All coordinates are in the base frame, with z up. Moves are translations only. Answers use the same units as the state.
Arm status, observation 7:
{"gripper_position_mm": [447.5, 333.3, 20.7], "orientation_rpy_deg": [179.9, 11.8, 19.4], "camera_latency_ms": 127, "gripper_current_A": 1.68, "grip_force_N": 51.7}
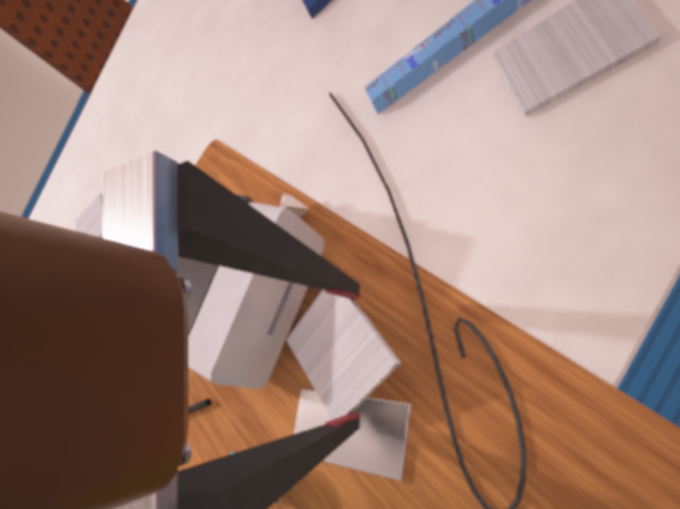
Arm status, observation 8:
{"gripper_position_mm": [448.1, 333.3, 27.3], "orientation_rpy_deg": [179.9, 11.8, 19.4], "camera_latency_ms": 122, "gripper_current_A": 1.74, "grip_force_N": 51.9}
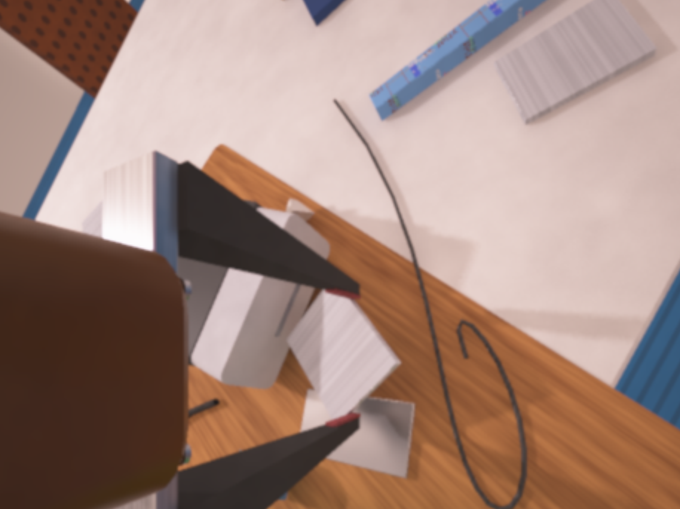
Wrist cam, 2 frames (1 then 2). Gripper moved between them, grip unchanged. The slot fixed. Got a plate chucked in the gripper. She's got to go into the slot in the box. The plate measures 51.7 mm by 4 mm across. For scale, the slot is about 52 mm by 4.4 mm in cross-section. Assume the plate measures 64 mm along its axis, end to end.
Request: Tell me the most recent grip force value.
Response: 51.9 N
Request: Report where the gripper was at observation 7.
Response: [447.5, 333.3, 20.7]
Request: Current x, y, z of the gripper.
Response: [448.1, 333.3, 27.3]
